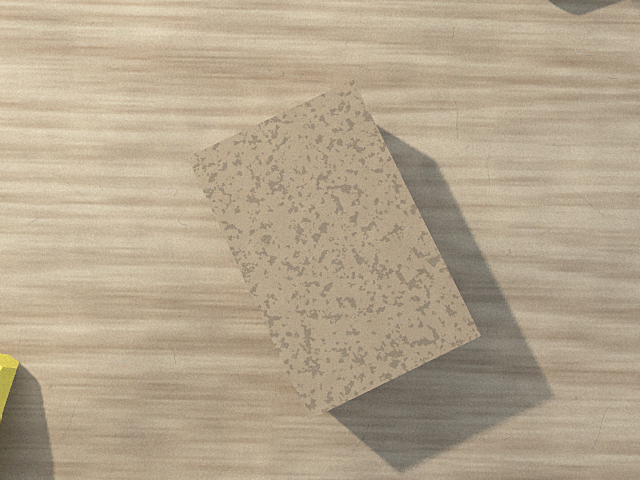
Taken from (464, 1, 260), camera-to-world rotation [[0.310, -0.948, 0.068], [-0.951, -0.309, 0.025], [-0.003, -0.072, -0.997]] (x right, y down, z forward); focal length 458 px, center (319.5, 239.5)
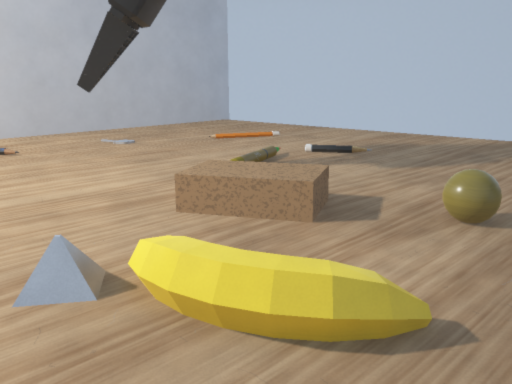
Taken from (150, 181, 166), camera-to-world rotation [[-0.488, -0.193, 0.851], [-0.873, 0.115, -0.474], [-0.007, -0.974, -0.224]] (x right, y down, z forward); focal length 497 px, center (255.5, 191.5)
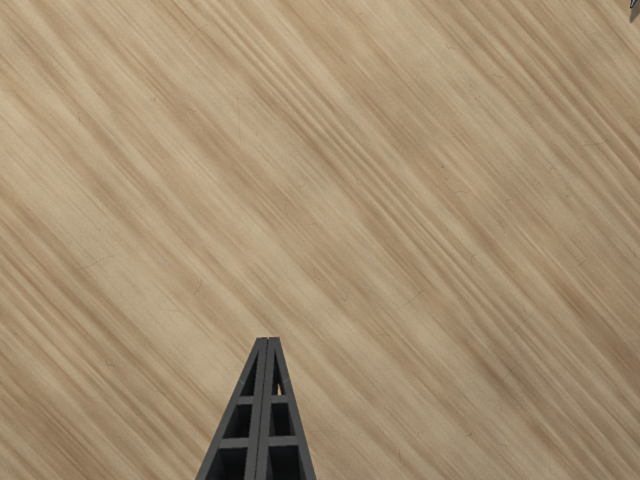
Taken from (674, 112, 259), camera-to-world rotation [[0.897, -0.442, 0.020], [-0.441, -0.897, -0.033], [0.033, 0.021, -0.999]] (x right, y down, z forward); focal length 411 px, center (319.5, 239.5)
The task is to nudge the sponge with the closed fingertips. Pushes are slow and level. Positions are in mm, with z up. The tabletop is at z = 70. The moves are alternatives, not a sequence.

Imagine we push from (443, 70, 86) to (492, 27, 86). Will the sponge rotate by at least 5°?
Yes

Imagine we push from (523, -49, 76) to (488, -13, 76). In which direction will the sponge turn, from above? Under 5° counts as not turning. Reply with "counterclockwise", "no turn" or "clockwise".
no turn

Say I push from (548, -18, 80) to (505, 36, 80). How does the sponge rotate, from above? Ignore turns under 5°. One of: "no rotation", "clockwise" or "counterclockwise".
counterclockwise

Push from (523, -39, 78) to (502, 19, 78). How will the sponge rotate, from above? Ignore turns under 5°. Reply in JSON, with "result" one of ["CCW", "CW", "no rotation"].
{"result": "CCW"}

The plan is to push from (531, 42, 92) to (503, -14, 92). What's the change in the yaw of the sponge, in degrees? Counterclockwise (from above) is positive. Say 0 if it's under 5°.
-34
